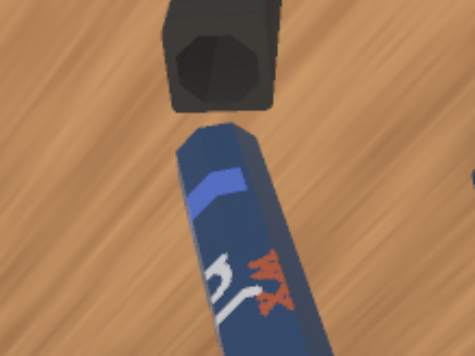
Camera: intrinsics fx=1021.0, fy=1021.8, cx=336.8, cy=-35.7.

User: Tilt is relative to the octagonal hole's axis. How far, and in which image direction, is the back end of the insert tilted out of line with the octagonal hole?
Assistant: 16° to the right

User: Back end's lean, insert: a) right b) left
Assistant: a

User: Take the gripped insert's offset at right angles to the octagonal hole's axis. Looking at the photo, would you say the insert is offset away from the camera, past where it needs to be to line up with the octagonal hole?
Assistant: Yes

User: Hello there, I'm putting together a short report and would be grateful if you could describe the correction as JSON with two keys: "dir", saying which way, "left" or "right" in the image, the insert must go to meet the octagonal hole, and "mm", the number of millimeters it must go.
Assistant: {"dir": "left", "mm": 2.1}
